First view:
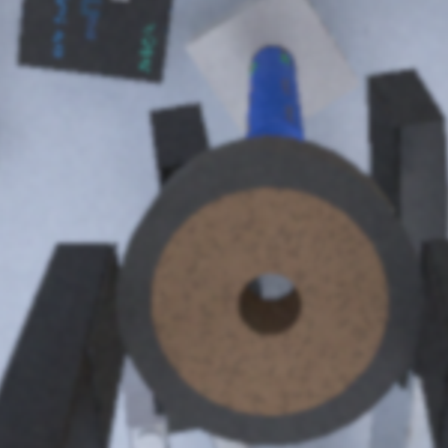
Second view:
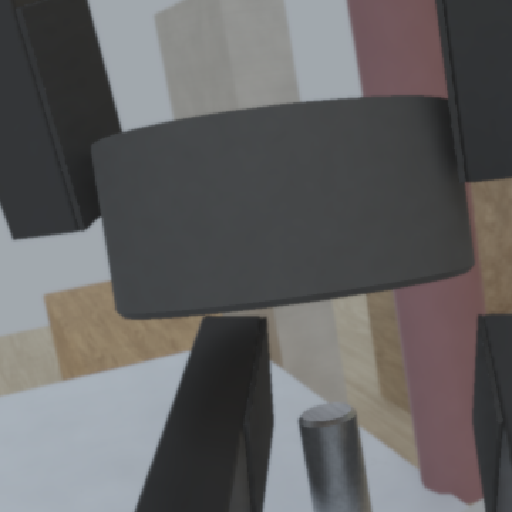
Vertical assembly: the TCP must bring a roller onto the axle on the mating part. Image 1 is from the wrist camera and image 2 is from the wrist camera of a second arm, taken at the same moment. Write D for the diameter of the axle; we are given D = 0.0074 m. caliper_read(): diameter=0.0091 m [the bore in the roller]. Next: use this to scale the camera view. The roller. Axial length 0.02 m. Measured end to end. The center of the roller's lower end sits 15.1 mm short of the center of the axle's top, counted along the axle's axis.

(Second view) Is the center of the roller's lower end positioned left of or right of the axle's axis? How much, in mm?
Left, 1 mm
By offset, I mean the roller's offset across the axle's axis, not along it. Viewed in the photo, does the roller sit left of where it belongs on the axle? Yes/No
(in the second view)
Yes
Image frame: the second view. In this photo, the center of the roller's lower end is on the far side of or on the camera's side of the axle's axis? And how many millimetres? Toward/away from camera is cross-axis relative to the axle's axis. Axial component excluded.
Far side, 2 mm
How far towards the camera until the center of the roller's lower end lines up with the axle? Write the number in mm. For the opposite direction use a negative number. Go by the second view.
2
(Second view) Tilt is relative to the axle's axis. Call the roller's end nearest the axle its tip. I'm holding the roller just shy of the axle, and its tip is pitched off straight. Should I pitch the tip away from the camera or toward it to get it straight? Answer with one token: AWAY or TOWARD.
AWAY
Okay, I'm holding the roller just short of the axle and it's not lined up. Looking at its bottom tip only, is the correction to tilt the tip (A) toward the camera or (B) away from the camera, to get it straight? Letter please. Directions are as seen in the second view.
B
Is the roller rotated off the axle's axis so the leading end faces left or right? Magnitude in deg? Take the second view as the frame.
Left, 2°
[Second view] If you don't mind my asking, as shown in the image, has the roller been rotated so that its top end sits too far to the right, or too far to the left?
Its top end sits 2° too far to the right.
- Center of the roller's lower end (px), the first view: [270, 270]
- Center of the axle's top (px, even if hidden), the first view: [278, 243]
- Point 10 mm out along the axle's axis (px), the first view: [278, 266]
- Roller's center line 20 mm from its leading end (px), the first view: [269, 305]
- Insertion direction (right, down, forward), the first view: [-0.01, -0.37, 0.93]
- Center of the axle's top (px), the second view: [326, 411]
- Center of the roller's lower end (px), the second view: [298, 292]
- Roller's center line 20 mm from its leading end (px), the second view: [276, 128]
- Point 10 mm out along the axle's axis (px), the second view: [313, 335]
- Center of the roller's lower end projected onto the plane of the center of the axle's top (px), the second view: [318, 408]
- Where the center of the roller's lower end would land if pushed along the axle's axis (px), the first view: [270, 235]
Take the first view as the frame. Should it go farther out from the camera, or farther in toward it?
Farther out from the camera, 2 mm.
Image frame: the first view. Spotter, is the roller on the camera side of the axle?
Yes
